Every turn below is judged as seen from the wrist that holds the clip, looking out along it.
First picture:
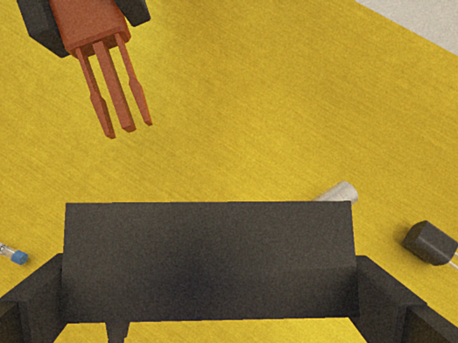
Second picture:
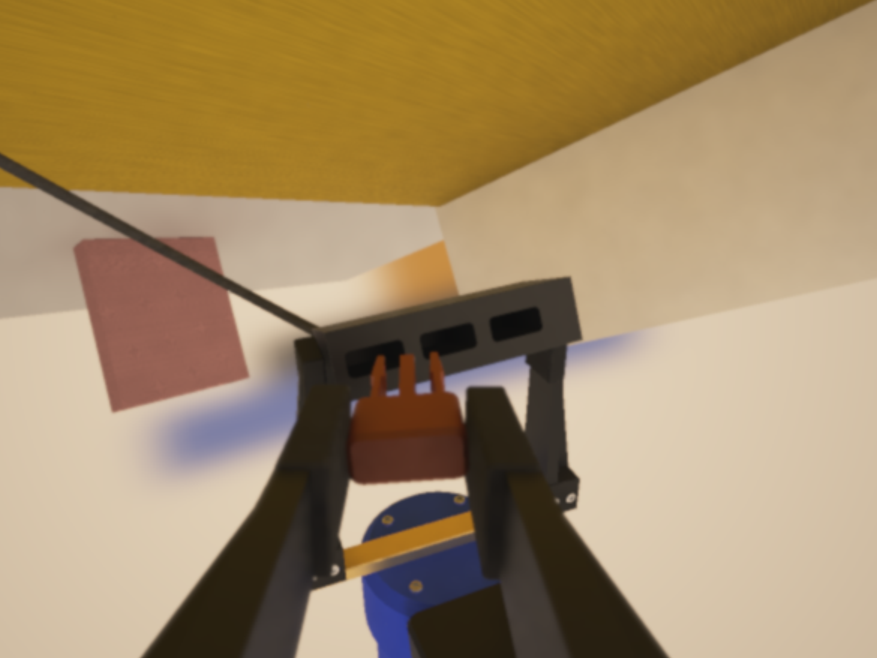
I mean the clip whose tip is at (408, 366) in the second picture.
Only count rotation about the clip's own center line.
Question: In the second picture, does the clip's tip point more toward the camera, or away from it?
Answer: Away

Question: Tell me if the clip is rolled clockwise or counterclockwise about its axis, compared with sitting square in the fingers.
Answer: Counterclockwise
